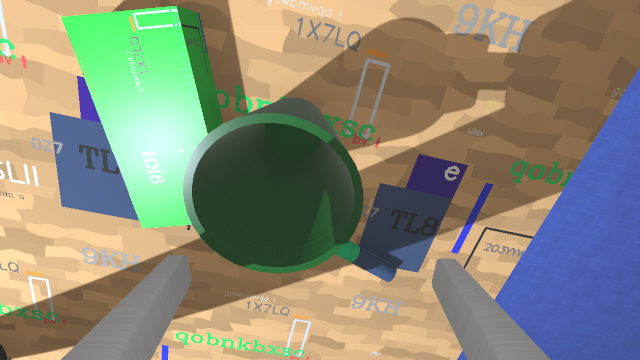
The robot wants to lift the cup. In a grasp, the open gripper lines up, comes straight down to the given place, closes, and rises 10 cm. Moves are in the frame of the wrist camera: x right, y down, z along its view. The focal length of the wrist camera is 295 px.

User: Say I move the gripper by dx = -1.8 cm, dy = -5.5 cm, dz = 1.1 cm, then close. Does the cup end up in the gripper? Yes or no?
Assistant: Yes
